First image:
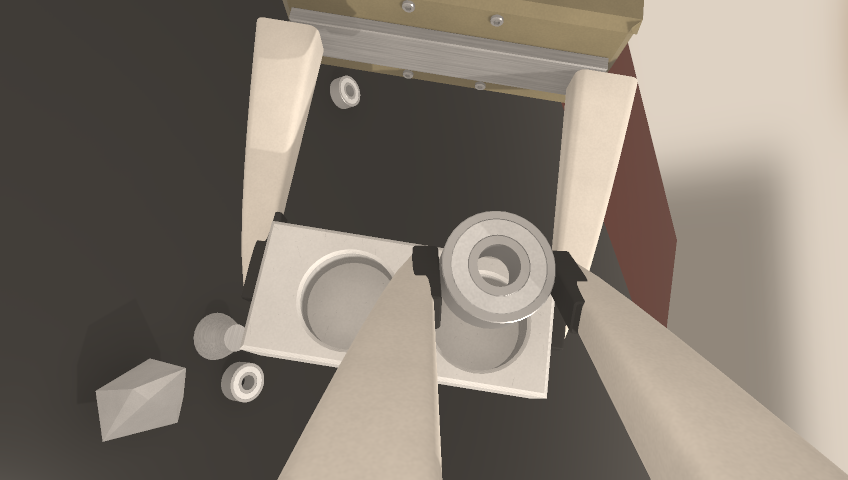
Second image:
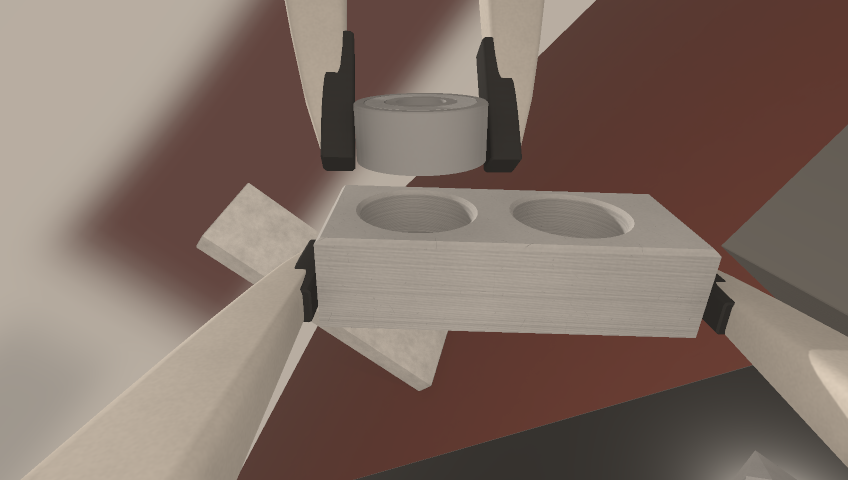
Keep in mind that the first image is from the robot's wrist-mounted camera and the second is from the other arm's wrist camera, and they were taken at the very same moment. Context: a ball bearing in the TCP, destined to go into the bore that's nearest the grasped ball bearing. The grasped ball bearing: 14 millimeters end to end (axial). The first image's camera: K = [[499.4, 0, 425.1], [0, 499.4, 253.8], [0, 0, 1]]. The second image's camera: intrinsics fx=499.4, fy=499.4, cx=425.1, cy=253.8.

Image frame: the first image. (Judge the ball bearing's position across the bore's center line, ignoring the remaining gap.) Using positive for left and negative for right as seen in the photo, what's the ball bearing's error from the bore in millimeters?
-0.7 mm
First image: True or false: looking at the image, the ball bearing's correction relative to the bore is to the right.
False
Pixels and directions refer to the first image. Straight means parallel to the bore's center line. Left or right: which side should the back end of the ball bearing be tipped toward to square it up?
Left
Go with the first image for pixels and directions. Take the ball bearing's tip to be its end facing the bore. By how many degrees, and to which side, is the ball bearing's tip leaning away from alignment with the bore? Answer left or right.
2 degrees, left
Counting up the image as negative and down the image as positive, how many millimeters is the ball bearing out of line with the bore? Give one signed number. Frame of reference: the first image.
-11.1 mm
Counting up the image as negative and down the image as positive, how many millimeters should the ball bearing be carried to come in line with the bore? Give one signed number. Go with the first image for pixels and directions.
+11.1 mm
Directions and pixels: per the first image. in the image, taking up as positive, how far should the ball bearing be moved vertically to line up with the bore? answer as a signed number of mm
-11.1 mm
